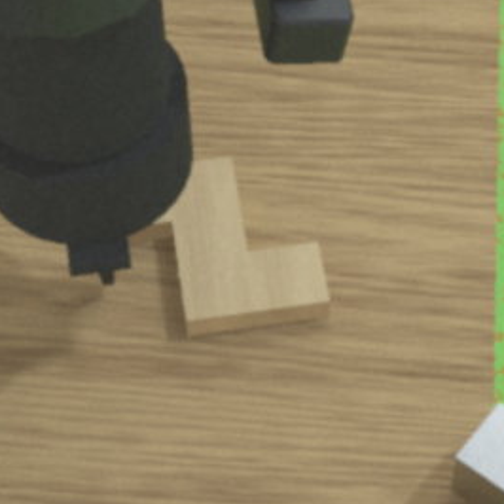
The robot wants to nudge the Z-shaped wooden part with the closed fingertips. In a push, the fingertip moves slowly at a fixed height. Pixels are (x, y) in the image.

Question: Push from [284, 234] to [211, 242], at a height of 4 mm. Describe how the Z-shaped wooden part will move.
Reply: It slides along with almost no turn.
